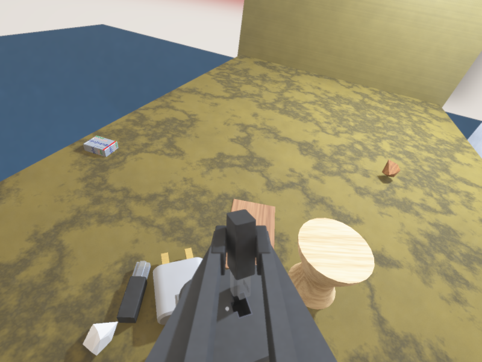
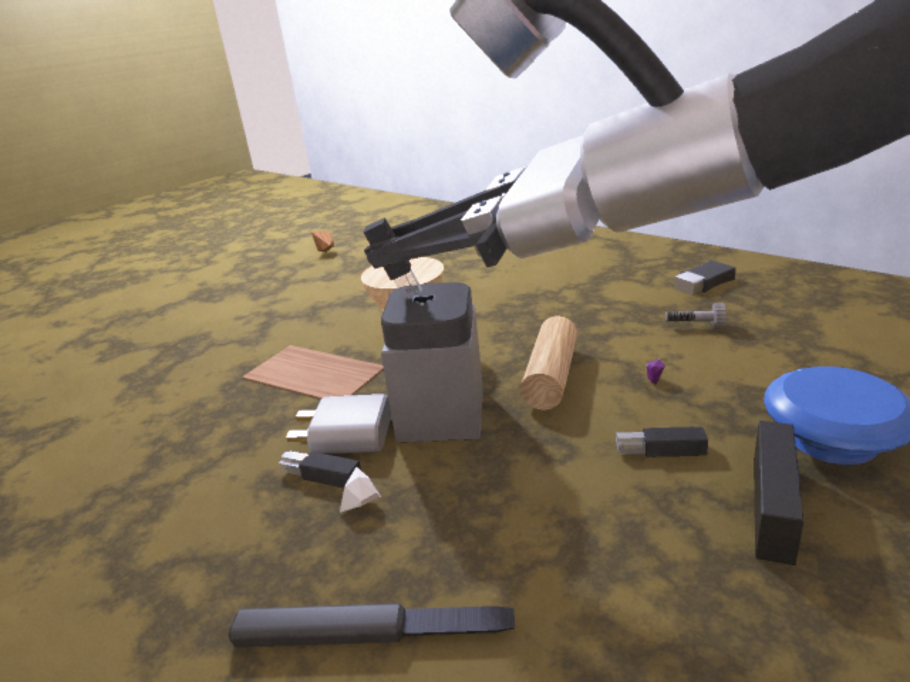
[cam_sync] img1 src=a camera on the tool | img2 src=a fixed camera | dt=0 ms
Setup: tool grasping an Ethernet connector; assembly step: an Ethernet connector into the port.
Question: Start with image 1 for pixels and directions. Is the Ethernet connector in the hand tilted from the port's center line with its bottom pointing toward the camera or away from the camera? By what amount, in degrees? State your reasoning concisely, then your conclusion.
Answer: Bottom at [240, 290]
30 mm back along its center line: [240, 247]
If it were straight, that would be at [249, 261]
The difference has a component of 13.1 px away from the camera
At about 1.68 px/mm, that's 13.1 / 1.68 = 7.8 mm
Its rear end leans asin(7.8 / 30) = 15° that way, so its bottom points toward the camera
Final answer: Toward, 15°
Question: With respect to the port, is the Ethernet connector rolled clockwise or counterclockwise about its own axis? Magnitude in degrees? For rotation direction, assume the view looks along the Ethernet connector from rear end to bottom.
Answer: Counterclockwise, 3°
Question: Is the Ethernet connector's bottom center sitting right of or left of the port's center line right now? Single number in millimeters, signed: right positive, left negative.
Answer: -2.7
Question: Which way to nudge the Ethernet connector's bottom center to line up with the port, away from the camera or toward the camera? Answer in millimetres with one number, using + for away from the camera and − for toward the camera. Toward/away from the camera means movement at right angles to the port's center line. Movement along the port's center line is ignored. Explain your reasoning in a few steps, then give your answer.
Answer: Image 1: bottom at [240, 290], port at [241, 304]
Image 2: bottom at [413, 293], port at [423, 298]
Let g be the gap along the axis, d the offset away from image 1's camera, and s the offset to the right in image 1
s ≈ -2.7 mm
In image 1 it looks 6.4 mm out along the axis: 0.42 g + 0.91 d + 0.02 s = 6.4
In image 2 it looks 3.7 mm out along the axis: 0.92 g + 0.29 d + 0.28 s = 3.7
Solving: g = 3.1 mm, d = 5.7 mm
Final answer: -5.7
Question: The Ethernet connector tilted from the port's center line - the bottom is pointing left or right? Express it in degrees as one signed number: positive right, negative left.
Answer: 13
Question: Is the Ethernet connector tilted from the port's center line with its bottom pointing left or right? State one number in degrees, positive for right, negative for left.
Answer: 13
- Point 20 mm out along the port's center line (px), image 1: [247, 287]
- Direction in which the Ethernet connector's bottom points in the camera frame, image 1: [0.00, 0.93, 0.37]
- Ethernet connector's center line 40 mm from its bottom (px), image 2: [381, 237]
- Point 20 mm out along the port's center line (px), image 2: [419, 267]
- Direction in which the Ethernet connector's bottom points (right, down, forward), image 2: [0.44, 0.80, 0.41]
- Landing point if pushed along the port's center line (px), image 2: [413, 298]
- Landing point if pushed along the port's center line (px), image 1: [240, 293]
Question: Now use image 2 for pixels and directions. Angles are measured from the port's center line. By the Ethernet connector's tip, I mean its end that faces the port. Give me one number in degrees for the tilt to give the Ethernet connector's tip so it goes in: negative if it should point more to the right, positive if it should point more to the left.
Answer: +20°
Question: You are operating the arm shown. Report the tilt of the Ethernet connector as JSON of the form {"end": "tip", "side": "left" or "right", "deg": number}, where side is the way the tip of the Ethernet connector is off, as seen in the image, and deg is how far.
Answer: {"end": "tip", "side": "right", "deg": 20}
